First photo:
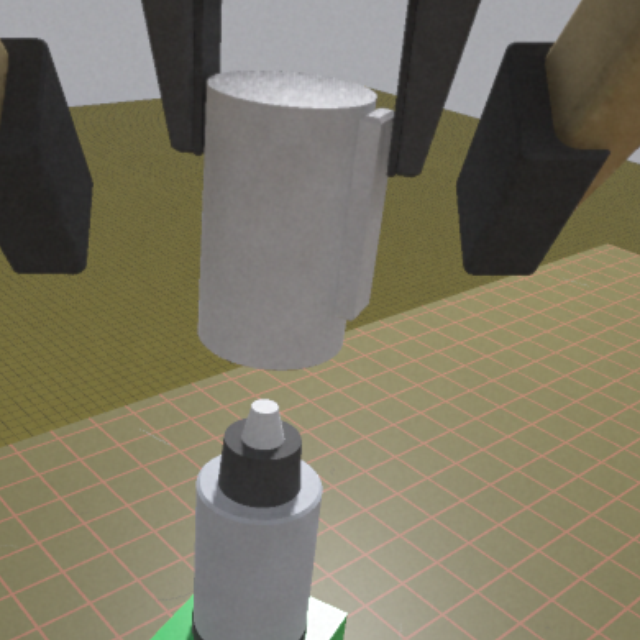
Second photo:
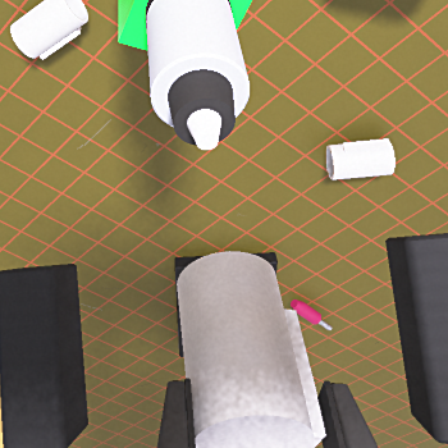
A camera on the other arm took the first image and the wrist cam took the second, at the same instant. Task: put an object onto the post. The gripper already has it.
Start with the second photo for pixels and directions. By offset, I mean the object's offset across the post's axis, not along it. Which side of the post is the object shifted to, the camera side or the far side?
The far side, 17.7 mm.
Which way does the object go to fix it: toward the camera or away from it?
Toward the camera, 17.7 mm.
